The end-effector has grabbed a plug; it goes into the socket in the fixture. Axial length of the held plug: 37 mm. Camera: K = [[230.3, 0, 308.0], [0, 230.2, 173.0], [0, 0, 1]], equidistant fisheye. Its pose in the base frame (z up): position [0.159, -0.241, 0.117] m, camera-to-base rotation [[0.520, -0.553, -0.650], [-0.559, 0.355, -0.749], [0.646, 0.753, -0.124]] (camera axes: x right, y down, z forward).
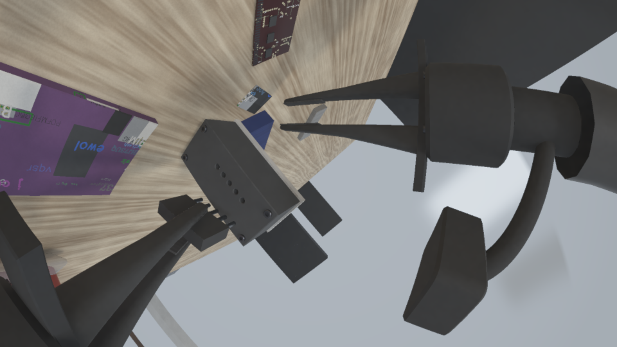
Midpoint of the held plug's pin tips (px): (217, 211)
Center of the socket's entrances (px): (229, 183)
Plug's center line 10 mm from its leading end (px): (207, 214)
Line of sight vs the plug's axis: 43 deg
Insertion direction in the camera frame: [0.33, -0.13, 0.94]
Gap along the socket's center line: 12.2 mm
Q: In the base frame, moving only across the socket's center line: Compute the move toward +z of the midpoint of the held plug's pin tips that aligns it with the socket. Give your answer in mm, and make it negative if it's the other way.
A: -11.1
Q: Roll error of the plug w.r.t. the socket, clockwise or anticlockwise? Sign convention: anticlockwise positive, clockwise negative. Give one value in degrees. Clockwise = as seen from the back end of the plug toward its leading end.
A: 22
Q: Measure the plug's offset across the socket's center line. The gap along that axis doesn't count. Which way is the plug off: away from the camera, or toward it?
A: away
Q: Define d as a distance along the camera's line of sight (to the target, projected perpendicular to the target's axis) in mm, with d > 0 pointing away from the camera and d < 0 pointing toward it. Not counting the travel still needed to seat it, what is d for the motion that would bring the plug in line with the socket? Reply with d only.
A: -8.9
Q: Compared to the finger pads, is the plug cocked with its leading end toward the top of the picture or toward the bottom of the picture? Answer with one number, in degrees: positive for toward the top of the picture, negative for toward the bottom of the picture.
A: 1
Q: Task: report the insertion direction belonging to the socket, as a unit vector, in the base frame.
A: [-0.37, -0.93, 0.00]
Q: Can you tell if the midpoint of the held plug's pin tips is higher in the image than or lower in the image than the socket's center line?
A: Lower
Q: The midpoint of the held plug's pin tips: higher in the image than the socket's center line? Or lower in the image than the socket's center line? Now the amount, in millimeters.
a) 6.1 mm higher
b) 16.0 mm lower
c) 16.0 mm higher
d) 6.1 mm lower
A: b
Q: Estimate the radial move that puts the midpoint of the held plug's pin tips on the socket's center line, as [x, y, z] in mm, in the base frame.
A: [13.6, -5.4, -11.1]
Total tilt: 3 deg
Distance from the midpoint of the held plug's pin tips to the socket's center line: 18.3 mm
